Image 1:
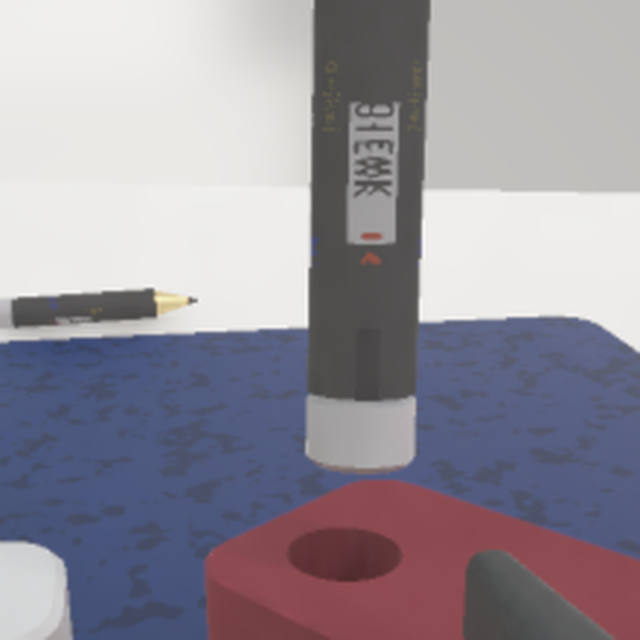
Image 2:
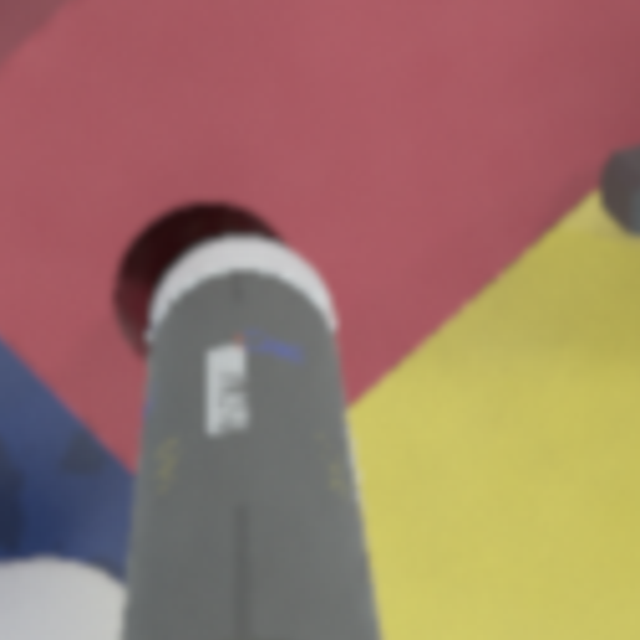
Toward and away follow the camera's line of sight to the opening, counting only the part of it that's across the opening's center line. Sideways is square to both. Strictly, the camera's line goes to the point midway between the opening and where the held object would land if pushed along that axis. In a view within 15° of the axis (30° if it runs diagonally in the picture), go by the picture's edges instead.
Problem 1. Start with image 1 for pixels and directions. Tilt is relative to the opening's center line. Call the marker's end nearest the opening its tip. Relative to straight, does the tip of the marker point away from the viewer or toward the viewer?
toward

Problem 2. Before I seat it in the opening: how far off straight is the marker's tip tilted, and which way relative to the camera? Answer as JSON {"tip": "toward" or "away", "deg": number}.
{"tip": "toward", "deg": 9}

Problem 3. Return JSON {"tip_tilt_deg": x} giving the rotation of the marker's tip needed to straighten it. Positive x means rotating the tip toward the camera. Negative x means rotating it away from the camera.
{"tip_tilt_deg": -9}

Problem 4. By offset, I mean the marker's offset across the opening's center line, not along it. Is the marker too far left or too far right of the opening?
right

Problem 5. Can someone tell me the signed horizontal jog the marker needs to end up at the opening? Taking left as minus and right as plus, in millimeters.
-1.9 mm
